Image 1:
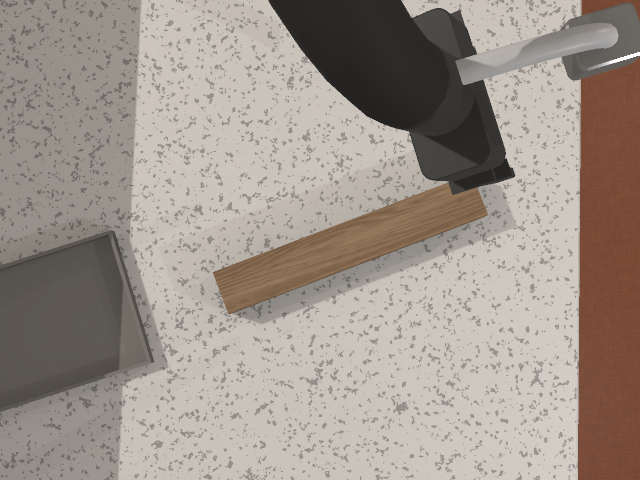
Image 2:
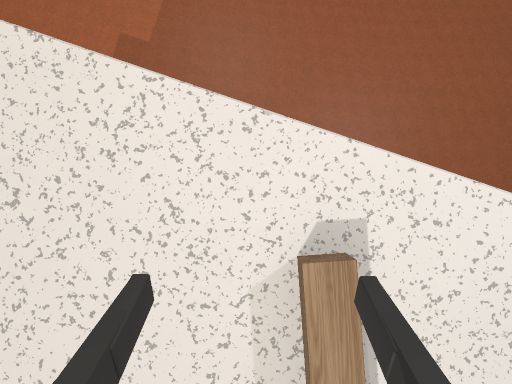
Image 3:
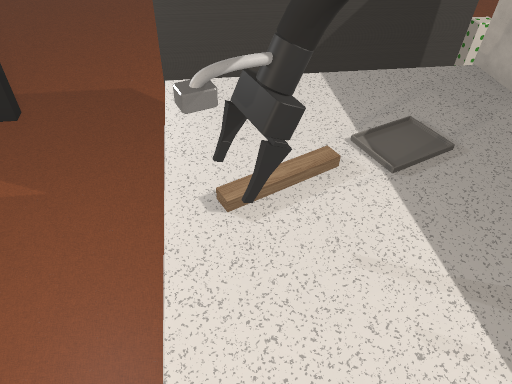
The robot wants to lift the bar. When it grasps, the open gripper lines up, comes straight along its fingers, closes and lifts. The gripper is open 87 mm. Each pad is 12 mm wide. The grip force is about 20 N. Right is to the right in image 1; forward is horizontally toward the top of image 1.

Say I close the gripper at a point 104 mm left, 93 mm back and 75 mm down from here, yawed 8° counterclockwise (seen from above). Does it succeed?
Yes
